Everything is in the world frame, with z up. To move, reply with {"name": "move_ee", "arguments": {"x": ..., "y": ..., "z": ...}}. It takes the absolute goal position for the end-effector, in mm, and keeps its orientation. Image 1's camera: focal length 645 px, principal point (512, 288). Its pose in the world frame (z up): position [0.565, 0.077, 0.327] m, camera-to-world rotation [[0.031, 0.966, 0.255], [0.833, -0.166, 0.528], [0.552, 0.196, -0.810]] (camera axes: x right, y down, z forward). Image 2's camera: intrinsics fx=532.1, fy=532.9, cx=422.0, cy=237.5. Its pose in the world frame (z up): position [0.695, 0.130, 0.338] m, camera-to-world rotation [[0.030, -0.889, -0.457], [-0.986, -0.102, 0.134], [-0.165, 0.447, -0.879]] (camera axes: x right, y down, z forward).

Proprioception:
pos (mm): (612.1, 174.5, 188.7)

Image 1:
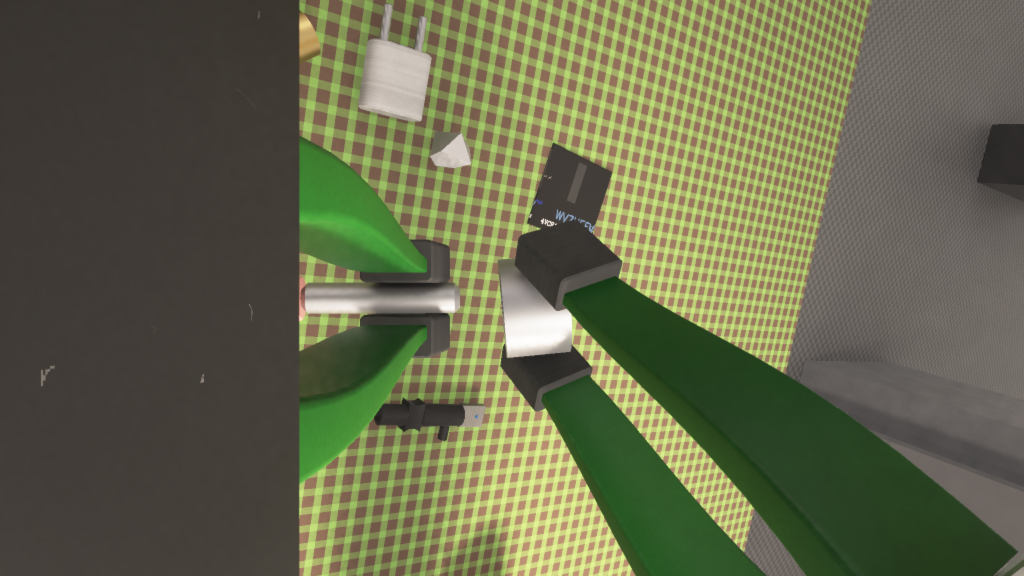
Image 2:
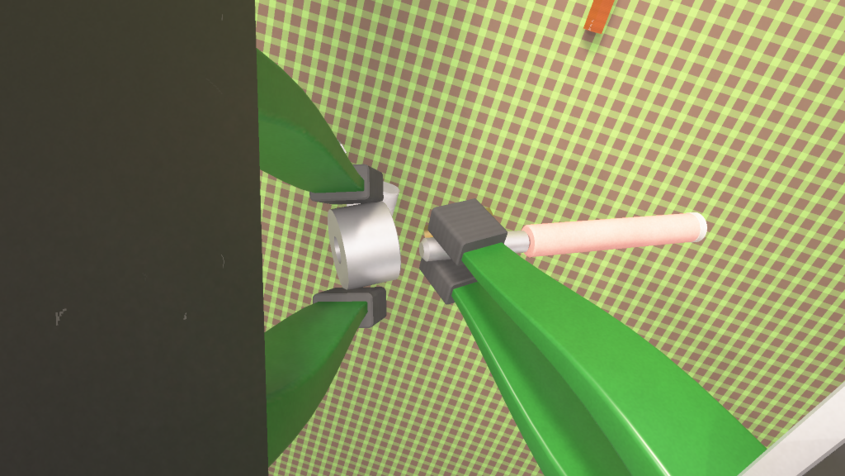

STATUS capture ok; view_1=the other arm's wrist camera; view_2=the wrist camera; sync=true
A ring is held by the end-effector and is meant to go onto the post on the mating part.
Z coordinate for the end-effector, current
188.7 mm
